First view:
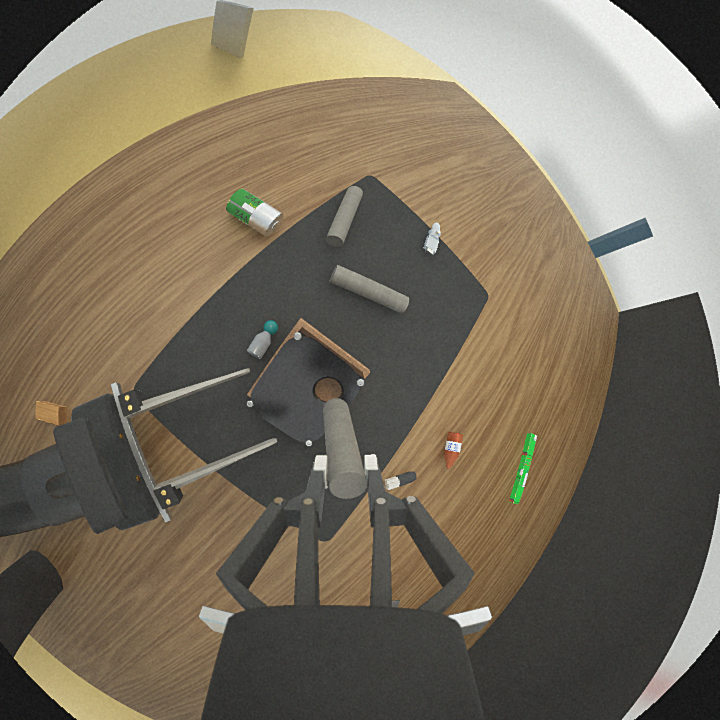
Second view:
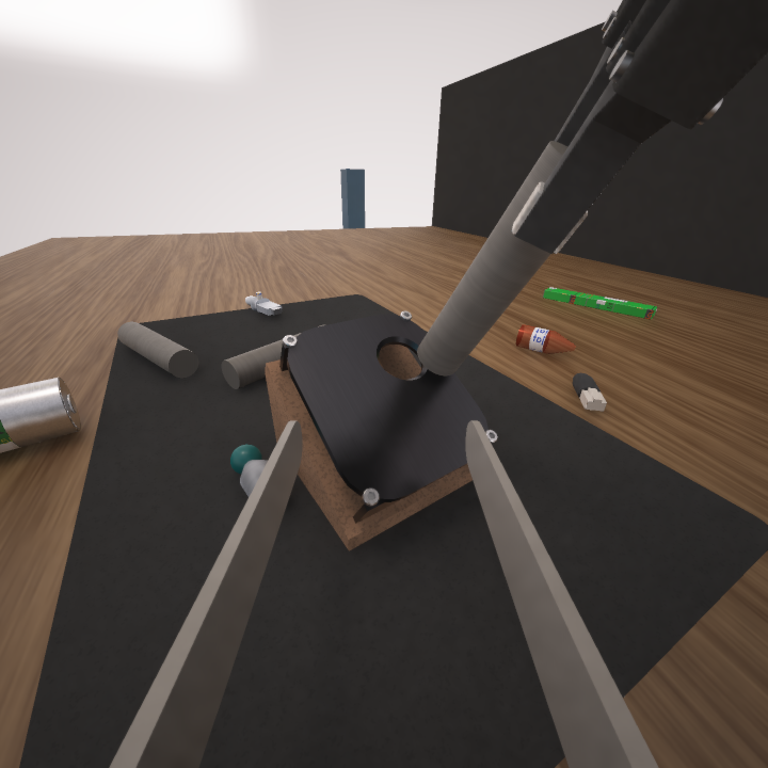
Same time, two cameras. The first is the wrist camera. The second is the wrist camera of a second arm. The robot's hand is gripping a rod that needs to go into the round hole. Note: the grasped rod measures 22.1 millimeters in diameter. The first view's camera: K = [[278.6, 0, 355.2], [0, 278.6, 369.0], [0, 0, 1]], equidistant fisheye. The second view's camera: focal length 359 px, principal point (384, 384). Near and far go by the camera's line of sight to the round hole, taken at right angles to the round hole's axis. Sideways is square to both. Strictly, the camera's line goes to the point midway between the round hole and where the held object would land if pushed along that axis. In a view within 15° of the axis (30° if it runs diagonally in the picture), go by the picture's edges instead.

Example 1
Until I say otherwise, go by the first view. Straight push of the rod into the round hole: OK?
Not yet. Tilt the rod's rear end 5.0 degrees left, pivoting on its tip. Move the rod 8 mm left and 15 mm to the near side. Then push it straight in.
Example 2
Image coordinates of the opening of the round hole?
(328, 391)
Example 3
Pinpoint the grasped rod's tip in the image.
(335, 409)
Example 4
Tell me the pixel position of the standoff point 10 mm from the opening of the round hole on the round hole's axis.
(327, 396)
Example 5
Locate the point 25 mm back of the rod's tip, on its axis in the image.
(338, 424)
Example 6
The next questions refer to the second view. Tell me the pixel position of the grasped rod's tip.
(437, 358)
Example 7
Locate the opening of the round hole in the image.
(402, 357)
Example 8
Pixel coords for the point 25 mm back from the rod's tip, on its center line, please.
(463, 322)
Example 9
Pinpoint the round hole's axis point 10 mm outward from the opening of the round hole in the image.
(409, 344)
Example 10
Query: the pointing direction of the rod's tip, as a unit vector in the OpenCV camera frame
[-0.36, 0.59, 0.73]
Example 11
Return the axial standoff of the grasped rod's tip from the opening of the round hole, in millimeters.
4
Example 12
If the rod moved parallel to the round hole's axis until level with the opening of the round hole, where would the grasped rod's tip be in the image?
(434, 363)
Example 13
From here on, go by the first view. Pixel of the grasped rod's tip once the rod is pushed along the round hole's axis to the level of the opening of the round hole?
(335, 407)
